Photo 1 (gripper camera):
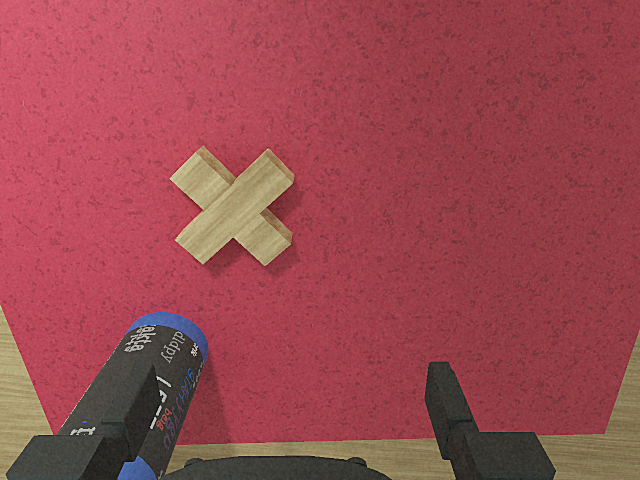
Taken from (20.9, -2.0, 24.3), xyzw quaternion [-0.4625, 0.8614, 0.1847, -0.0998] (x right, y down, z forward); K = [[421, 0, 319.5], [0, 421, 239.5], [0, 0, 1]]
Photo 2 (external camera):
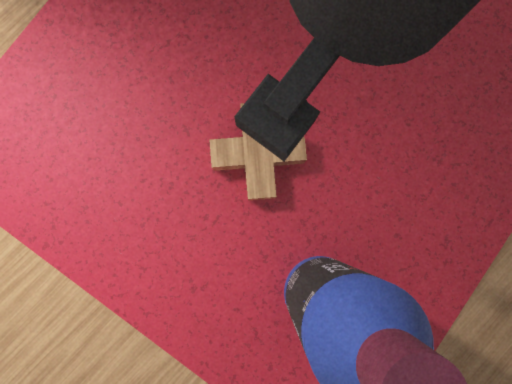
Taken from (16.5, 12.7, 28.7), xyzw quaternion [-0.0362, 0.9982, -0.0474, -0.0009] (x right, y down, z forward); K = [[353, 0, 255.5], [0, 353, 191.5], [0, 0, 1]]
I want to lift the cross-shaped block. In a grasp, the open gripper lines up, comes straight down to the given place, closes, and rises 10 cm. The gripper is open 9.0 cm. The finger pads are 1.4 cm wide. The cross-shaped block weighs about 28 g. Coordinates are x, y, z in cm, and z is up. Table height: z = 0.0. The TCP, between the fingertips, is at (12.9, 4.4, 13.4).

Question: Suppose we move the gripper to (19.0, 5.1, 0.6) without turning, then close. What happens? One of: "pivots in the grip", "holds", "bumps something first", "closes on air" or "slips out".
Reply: slips out
